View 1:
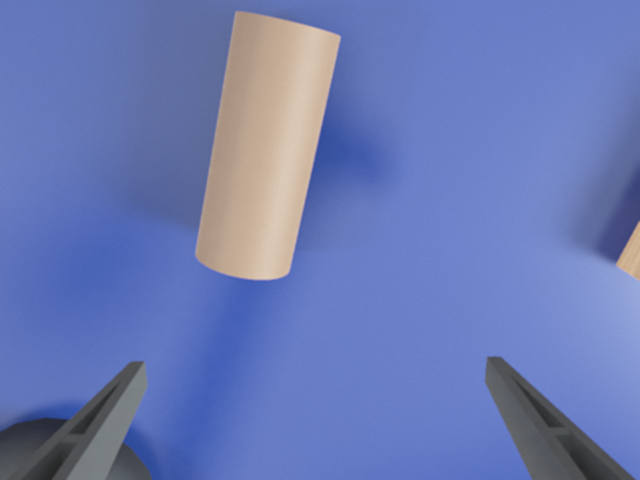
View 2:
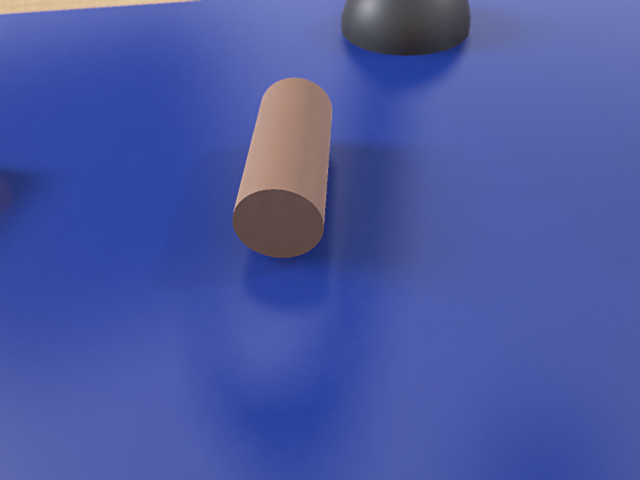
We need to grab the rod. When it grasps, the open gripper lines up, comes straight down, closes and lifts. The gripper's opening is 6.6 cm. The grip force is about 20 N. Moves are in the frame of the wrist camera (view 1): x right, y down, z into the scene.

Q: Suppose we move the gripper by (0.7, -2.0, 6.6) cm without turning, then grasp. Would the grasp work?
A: No.

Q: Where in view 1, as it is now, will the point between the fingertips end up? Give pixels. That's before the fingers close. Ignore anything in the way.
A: (338, 258)

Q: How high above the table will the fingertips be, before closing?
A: 1.8 cm

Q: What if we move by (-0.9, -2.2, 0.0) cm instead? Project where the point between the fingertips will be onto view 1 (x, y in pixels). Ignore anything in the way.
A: (271, 256)

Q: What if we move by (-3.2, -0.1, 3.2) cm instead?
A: (189, 338)
